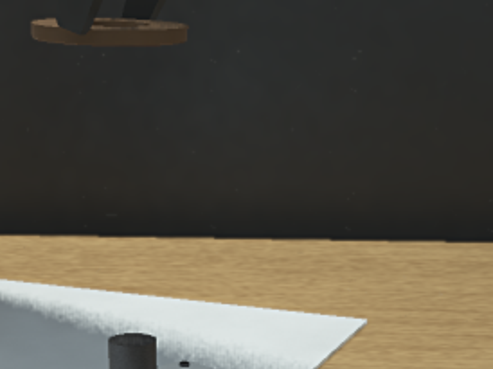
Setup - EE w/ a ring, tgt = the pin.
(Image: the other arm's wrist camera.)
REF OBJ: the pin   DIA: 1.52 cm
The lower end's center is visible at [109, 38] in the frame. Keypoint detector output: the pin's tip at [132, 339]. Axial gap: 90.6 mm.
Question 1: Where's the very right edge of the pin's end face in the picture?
[156, 339]
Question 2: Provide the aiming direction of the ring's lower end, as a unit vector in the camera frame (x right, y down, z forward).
[-0.02, 0.94, 0.35]
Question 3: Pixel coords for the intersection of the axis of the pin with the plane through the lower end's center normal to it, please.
[127, 38]
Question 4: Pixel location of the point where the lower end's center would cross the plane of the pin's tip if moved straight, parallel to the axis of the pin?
[115, 338]
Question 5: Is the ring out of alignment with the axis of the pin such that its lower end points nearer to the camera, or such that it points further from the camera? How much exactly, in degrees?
5.7° further
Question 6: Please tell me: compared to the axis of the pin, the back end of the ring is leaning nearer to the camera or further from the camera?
Nearer
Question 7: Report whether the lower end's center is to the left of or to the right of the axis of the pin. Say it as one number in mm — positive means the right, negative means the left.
-5.3
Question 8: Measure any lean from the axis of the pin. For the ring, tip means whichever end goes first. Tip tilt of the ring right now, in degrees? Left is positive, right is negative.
+2.4°
